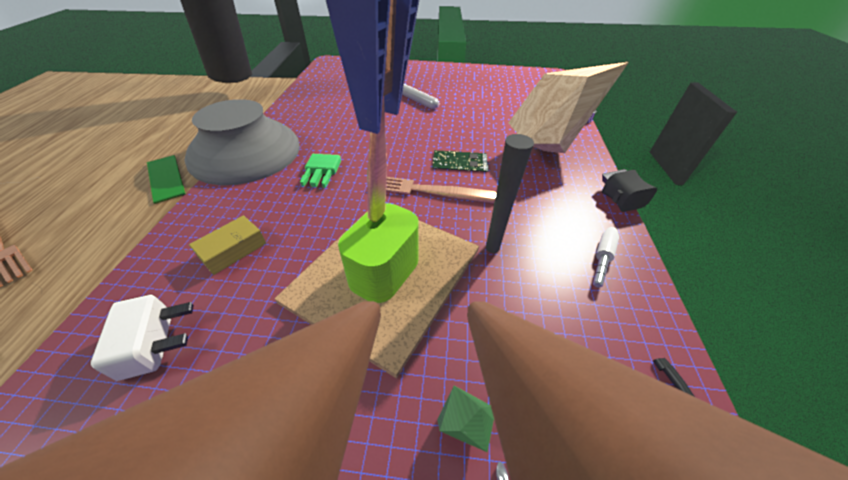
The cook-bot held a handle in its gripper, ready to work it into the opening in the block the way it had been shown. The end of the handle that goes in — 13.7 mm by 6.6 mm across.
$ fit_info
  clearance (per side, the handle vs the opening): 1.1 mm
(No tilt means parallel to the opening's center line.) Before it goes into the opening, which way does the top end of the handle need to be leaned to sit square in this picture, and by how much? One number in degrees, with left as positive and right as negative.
6°

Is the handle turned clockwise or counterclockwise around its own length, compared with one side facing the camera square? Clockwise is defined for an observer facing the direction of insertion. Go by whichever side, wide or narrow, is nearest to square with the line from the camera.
Clockwise

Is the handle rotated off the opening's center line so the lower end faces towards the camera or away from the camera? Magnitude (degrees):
Away, 3 degrees
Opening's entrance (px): [376, 220]
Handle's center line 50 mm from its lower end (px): [377, 150]
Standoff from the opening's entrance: 2.9 mm
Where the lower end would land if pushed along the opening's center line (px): [376, 221]
